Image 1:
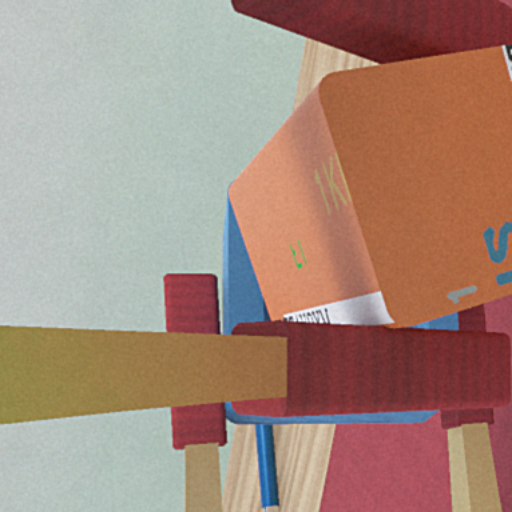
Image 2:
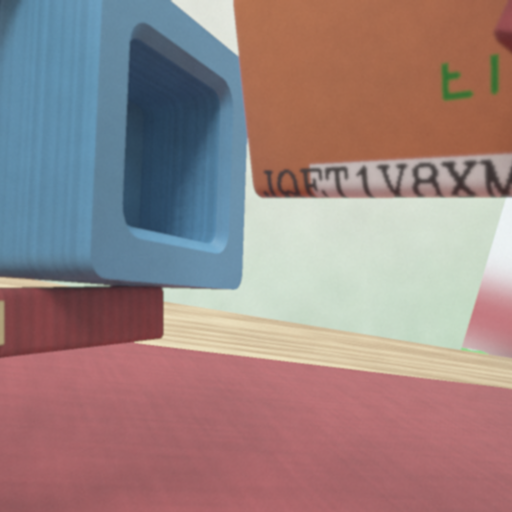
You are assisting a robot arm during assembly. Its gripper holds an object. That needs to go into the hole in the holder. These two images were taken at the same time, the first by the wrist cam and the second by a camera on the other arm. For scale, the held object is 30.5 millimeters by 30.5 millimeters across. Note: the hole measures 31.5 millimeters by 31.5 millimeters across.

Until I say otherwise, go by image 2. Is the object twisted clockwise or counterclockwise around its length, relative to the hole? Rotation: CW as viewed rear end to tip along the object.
Counterclockwise

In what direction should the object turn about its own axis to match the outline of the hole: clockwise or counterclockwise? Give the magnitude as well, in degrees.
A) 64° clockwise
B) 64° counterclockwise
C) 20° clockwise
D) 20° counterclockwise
C

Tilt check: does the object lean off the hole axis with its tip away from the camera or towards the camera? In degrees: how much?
17° away

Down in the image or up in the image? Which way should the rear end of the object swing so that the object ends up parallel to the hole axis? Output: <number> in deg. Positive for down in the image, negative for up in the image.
-1

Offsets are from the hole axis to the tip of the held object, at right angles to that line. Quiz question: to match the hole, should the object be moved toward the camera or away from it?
Toward it

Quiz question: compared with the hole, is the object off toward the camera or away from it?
Away from it

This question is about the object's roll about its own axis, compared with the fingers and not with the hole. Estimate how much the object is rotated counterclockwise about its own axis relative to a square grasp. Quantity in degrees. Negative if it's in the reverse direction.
+19

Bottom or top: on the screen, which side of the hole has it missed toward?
top

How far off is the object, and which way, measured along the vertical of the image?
6.8 mm toward the top
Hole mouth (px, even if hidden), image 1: (348, 290)
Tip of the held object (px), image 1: (331, 244)
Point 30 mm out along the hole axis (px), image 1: (377, 233)
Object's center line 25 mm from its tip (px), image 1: (372, 225)
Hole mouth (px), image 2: (185, 149)
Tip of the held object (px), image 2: (306, 90)
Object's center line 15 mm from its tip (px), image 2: (392, 75)
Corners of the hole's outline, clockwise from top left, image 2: (137, 29), (229, 92), (223, 244), (129, 224)
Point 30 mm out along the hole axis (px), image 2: (350, 128)
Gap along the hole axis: 22.6 mm
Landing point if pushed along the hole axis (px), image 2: (188, 110)
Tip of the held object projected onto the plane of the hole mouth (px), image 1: (314, 286)

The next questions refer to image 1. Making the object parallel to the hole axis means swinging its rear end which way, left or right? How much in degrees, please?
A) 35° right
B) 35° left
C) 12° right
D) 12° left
D

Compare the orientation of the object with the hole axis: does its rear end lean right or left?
Right
